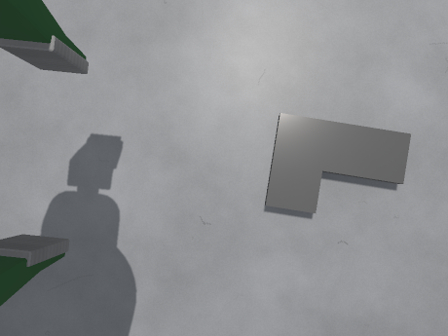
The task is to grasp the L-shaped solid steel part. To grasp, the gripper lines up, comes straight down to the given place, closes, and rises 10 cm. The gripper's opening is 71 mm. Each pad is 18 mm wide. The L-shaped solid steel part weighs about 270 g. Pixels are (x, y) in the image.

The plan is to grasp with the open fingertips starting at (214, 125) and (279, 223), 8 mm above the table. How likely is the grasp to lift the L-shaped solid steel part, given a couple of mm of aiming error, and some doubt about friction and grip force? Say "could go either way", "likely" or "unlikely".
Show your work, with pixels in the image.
Way in: clear.
The fingers overlap it by 3 mm from their tips.
They meet a corner or a slope.
That's too steep for friction to hold.
Answer: unlikely
